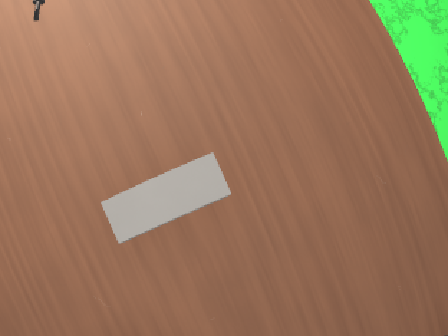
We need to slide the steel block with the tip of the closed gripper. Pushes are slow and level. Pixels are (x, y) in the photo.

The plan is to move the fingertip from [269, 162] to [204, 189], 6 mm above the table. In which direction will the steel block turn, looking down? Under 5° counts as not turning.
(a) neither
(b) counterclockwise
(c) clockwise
a
